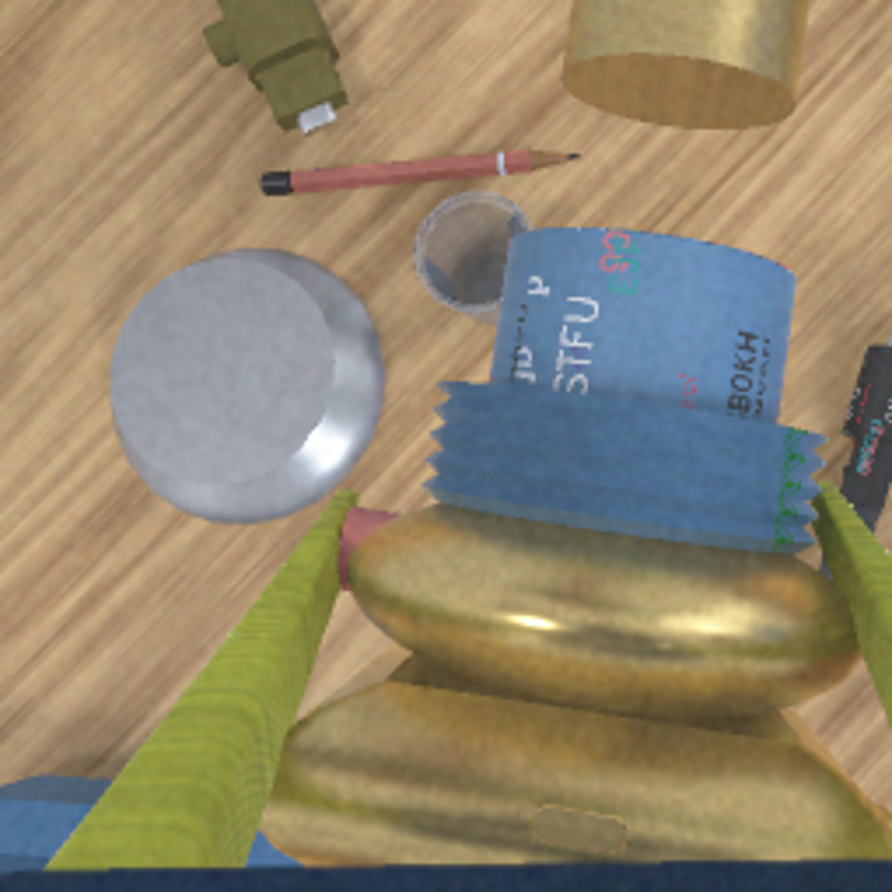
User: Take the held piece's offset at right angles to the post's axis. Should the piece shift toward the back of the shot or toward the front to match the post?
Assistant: Toward the front
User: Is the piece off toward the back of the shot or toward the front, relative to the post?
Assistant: Toward the back
